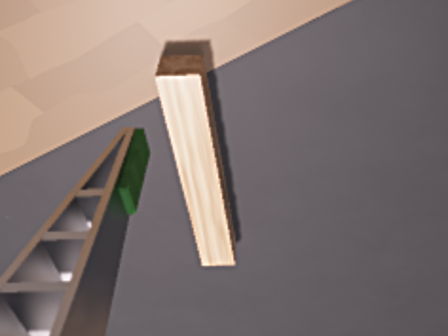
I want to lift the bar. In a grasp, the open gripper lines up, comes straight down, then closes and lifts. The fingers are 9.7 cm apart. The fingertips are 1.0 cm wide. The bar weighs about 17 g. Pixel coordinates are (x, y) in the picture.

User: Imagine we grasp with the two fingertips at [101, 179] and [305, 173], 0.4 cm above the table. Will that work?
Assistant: Yes
